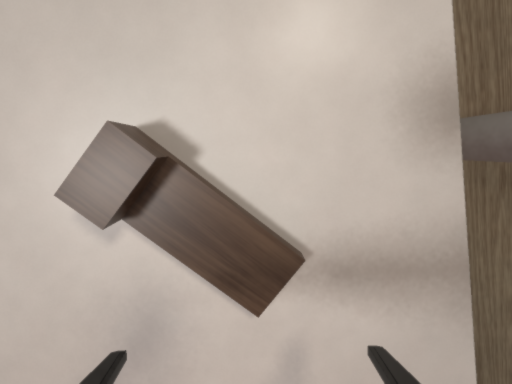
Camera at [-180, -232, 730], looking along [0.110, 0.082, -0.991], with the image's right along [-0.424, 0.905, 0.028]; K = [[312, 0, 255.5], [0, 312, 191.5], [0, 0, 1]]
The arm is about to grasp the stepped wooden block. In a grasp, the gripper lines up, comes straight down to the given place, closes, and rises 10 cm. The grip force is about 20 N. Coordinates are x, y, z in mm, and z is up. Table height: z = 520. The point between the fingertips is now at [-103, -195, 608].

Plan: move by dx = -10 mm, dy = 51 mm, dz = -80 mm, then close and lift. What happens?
A finger hits the stepped wooden block on the way in.

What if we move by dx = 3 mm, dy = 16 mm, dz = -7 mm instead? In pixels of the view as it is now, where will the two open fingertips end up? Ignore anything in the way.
[164, 364] and [389, 359]

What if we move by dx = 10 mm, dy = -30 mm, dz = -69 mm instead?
[117, 279] and [277, 277]
